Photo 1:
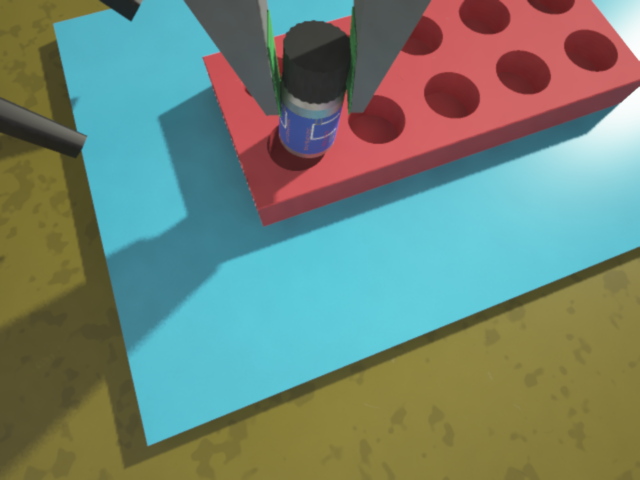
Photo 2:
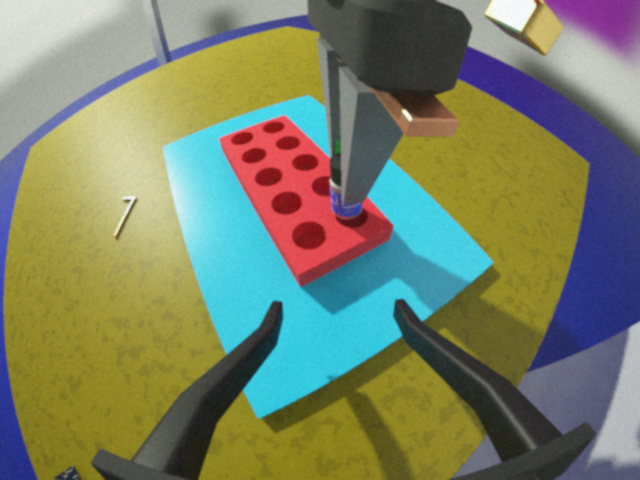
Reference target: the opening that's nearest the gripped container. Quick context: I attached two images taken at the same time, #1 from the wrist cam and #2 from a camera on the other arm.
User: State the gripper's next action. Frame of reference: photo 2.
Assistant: Tilt the gripped container's back end 4.9 deg right and 4.0 deg closer to the camera, pivoting on its bottom. Move the gripped container 3.3 mm right and 2.7 mm closer to the camera. Then slide it straight in.
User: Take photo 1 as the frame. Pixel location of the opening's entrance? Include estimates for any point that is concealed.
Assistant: (296, 144)
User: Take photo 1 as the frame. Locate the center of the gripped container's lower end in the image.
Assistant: (306, 137)
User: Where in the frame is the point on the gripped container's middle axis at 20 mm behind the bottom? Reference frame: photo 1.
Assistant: (311, 99)
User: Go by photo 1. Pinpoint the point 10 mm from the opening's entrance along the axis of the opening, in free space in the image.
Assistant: (295, 128)
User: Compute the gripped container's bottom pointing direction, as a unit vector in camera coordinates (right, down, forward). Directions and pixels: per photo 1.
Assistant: [-0.11, 0.37, 0.92]
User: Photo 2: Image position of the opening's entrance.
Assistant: (351, 214)
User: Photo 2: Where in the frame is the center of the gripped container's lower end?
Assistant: (347, 210)
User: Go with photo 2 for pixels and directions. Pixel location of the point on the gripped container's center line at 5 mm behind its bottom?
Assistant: (347, 205)
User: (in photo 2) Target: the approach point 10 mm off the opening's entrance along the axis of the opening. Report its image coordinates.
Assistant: (352, 205)
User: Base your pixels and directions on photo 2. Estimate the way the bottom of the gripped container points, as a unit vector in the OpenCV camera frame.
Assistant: [0.08, 0.63, 0.77]
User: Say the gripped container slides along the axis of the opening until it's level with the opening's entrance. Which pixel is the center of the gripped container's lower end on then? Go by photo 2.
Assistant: (346, 211)
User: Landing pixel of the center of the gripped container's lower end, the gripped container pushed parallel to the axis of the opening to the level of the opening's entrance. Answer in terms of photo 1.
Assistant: (306, 139)
